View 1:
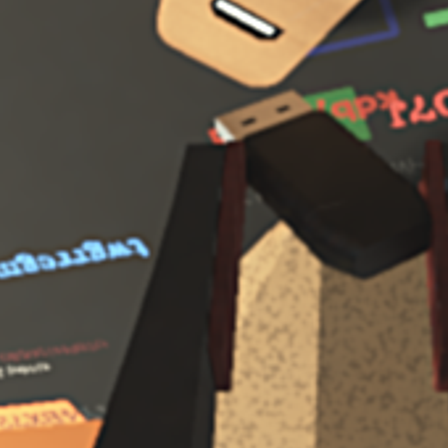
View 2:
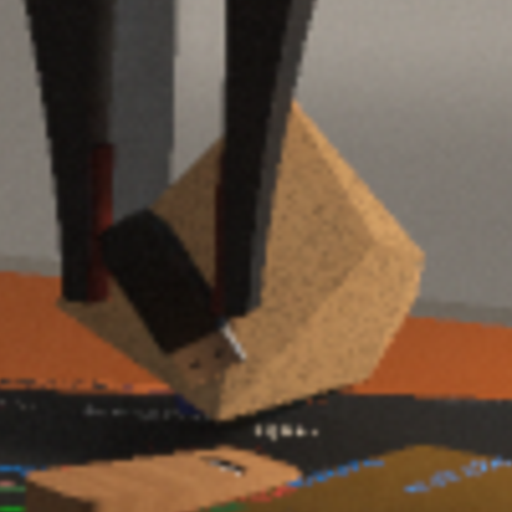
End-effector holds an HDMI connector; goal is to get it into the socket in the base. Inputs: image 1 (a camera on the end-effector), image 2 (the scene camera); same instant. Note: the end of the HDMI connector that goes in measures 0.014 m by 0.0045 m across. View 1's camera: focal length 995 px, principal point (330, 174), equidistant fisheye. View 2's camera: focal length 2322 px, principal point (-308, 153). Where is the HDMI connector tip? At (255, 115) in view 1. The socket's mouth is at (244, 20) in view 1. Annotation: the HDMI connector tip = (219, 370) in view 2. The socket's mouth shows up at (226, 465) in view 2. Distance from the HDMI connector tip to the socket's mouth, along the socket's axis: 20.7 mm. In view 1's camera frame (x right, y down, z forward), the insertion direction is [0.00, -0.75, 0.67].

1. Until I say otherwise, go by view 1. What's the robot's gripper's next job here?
Swing the HDMI connector's rear end 29.2° left and 17.8° farther from the camera, pivoting on its tip. Turn it 36.8° clockwise, as seen from its rear end. Shift the HDMI connector 3 mm left and 2 mm closer to the camera. Then guide it straight in.
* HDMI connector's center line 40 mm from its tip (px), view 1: (394, 249)
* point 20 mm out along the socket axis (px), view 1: (236, 99)
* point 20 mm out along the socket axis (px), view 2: (229, 377)
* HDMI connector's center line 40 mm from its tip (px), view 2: (123, 222)
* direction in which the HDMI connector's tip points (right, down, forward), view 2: [0.55, 0.83, 0.03]
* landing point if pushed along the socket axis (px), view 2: (217, 460)
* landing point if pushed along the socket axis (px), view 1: (262, 32)
